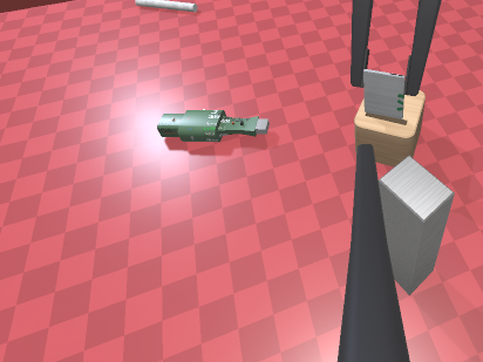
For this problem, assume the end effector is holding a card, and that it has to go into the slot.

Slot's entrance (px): (386, 118)
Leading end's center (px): (383, 114)
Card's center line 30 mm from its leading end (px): (384, 75)
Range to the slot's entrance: 24.6 cm
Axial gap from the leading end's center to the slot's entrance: 1.5 mm
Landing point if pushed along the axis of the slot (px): (383, 116)

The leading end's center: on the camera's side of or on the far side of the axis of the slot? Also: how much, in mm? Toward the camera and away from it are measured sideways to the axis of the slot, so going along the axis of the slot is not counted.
Far side, 1.3 mm

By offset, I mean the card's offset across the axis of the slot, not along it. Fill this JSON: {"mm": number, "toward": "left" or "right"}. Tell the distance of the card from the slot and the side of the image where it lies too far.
{"mm": 1.7, "toward": "left"}

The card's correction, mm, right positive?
1.7 mm
